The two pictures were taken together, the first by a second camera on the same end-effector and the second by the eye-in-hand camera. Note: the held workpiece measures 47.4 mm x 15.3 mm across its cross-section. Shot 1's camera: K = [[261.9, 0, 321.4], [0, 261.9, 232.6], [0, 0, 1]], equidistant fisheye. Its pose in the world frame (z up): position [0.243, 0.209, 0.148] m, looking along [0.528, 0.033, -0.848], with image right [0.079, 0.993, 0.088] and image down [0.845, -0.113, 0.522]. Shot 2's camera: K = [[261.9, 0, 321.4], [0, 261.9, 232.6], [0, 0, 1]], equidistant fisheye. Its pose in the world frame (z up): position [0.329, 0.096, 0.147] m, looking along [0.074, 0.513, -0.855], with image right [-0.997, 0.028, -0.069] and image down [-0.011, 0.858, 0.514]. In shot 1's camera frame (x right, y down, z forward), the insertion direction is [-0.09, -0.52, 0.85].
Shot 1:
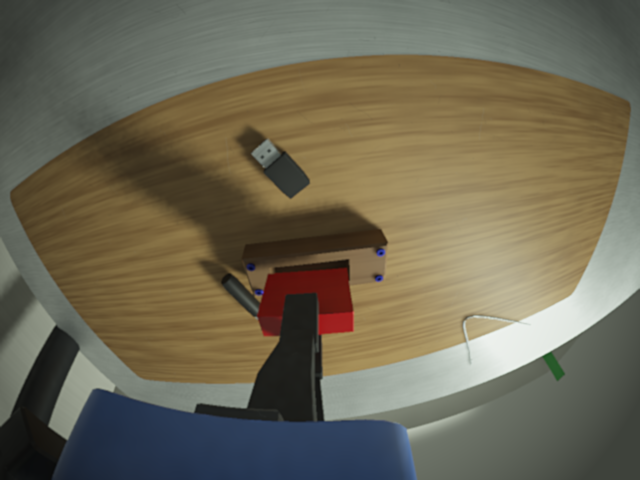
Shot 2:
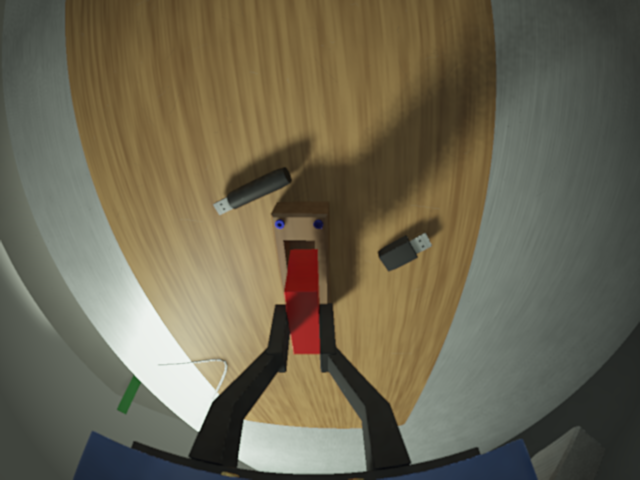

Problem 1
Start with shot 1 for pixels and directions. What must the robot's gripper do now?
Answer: Tilt the held workpiece's tail end 4° right and 5° farther from the camera, pivoting on its leading end. Shift the held workpiece 2 mm right and 4 mm farther from the camera. Then slide it straight in.
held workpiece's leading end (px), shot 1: (308, 281)
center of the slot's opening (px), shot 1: (310, 274)
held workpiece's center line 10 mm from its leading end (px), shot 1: (307, 291)
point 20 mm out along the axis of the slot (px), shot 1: (312, 296)
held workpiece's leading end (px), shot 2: (306, 282)
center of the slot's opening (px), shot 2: (301, 273)
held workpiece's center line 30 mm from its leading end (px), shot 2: (304, 317)
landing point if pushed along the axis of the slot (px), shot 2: (308, 271)
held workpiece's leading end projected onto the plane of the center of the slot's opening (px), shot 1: (307, 270)
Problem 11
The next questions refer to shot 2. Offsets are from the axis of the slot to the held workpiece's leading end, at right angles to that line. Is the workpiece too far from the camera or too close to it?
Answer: Too close to the camera, by 3 mm.
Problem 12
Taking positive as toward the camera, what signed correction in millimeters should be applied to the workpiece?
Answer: -3 mm
